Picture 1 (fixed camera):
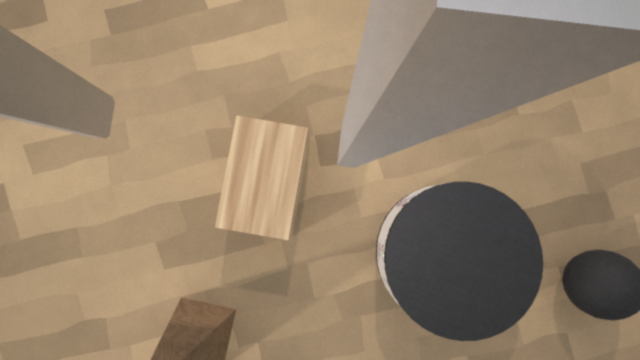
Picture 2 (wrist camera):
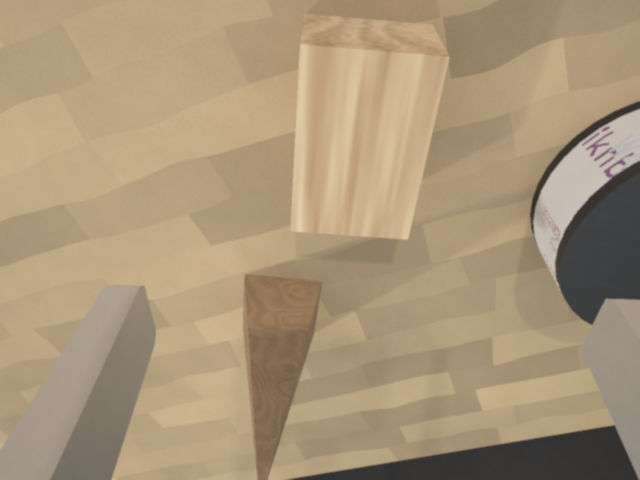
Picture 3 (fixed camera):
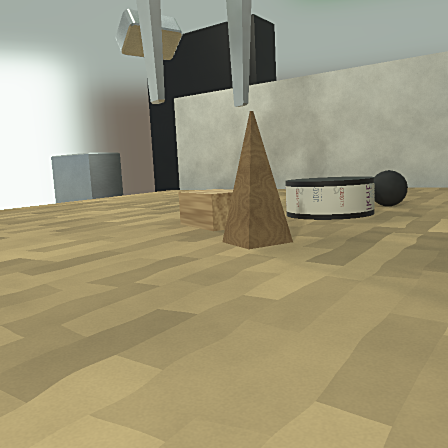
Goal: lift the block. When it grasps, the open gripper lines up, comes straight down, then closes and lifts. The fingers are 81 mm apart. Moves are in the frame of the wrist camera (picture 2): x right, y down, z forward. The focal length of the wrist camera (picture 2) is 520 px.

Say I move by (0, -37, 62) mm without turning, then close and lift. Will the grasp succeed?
No

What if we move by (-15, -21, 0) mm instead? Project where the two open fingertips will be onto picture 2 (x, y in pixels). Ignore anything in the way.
(69, 193) and (513, 206)

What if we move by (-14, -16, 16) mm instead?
(110, 223) and (491, 234)

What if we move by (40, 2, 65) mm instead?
(349, 286) and (612, 293)
